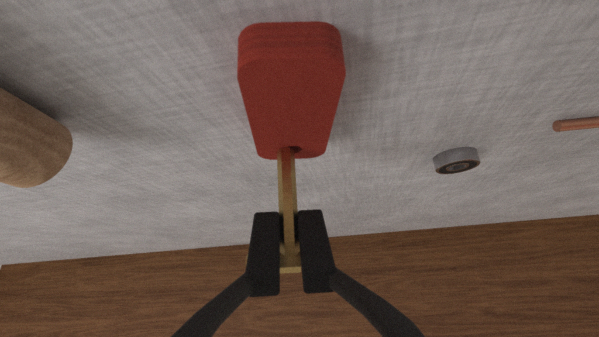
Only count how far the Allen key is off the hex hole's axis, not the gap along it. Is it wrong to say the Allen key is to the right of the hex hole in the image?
Yes
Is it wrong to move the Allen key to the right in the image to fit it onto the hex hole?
No
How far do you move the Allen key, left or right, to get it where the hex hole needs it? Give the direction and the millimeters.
3 mm right
